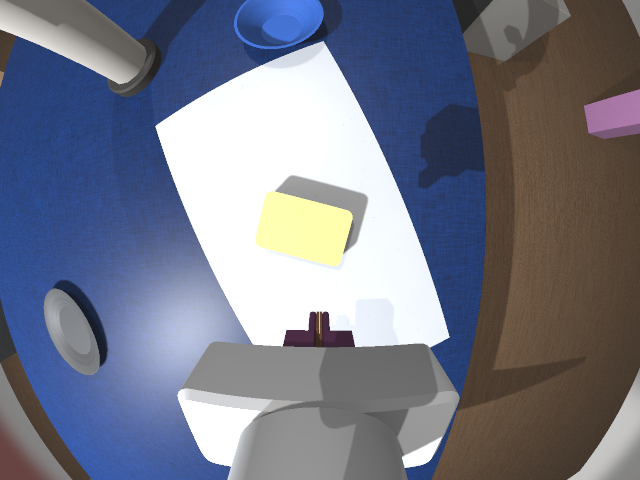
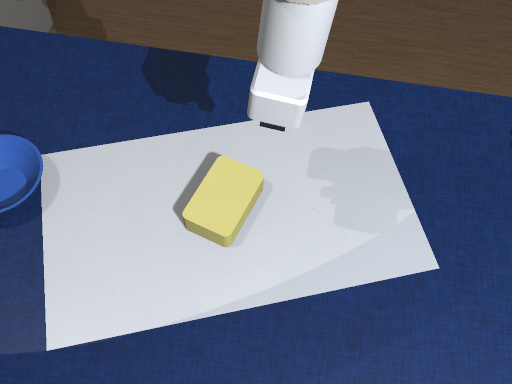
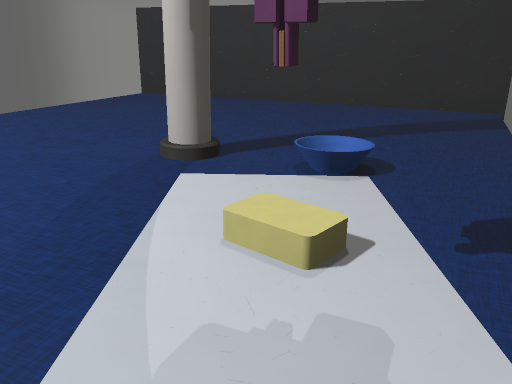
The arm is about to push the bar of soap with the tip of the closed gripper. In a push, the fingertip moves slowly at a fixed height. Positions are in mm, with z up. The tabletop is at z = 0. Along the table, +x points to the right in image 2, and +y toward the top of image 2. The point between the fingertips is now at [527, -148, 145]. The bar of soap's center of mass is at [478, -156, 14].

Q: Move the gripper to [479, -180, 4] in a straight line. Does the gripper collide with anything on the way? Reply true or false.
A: true

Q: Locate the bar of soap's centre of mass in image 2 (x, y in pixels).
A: [224, 200]
